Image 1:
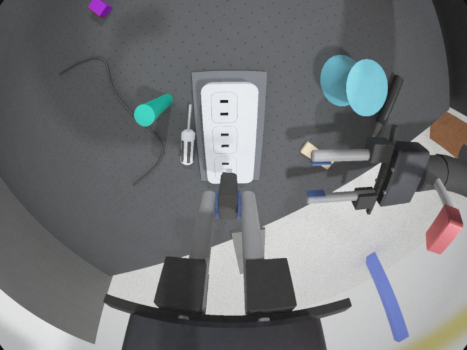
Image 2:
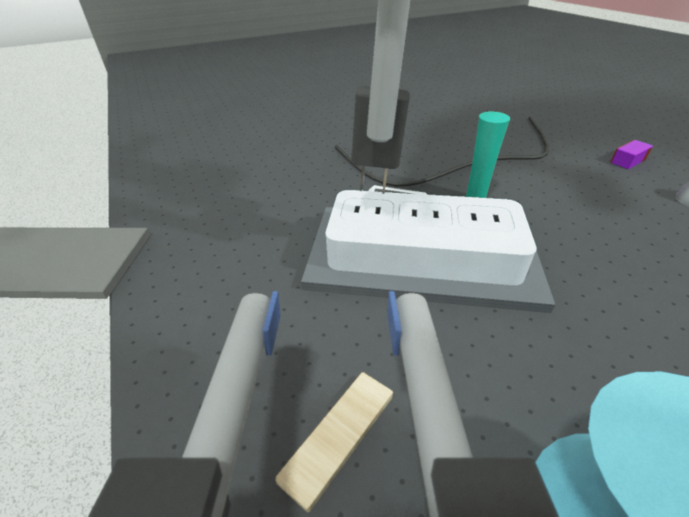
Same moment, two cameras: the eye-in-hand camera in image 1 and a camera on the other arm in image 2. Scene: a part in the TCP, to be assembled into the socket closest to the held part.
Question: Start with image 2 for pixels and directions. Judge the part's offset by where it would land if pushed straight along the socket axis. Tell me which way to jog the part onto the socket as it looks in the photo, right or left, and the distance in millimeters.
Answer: Left, 2.7 millimeters
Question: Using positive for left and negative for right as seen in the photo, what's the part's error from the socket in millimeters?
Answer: -2.7 mm
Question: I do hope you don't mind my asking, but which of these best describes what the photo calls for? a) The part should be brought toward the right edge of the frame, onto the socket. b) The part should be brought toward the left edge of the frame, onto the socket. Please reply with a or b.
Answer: b
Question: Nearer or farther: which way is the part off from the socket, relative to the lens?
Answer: Nearer
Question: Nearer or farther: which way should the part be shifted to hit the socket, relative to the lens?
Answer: Farther
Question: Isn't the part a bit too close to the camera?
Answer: Yes
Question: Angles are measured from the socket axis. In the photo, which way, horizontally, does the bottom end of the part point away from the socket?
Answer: Left
